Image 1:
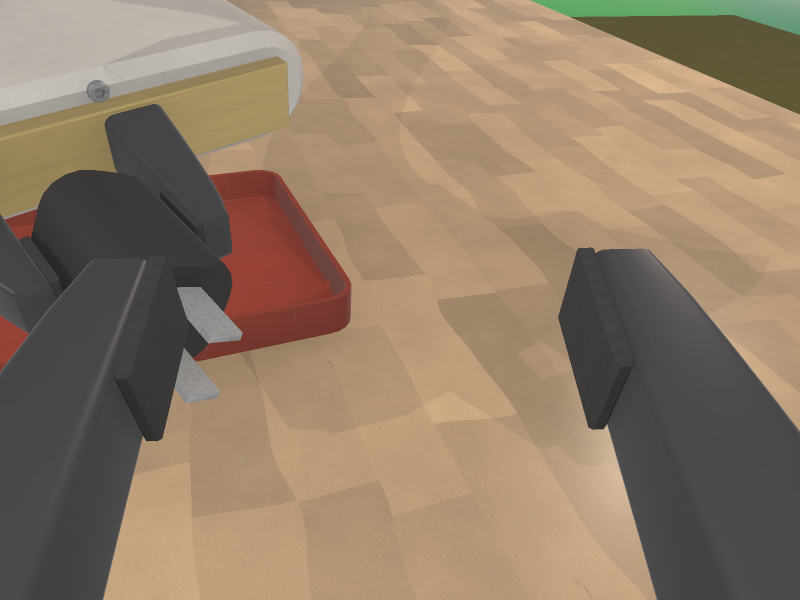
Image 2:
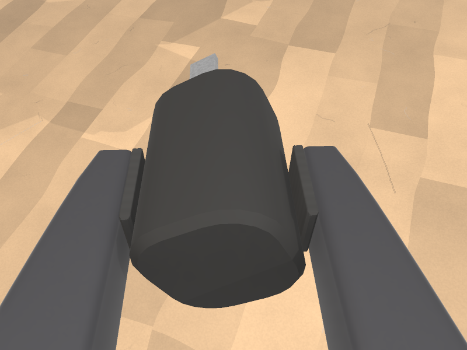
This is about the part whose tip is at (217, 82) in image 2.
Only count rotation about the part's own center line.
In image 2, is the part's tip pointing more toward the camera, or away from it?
away

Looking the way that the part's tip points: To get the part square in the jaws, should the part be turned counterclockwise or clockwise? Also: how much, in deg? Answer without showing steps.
26.4° clockwise

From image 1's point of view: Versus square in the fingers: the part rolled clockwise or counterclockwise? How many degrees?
26.4° clockwise

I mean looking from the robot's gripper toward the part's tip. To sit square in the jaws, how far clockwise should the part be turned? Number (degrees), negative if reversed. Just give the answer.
26.4

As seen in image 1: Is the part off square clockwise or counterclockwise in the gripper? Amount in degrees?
26.4° clockwise
